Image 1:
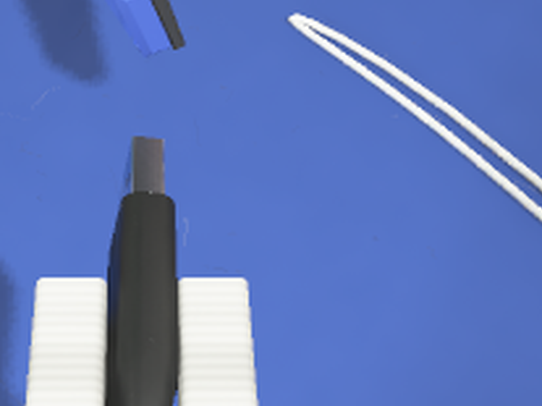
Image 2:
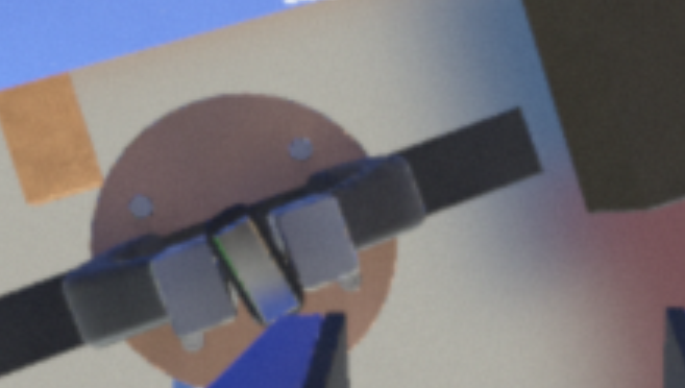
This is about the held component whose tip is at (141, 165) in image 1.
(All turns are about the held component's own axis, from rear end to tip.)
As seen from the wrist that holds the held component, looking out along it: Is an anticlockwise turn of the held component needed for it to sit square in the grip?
Yes
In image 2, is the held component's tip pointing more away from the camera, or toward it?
Toward
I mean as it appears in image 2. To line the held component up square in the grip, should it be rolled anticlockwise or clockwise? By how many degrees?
Clockwise, 9.7°
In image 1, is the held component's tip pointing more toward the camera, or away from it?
Away
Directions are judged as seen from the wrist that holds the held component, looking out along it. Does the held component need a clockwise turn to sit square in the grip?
No
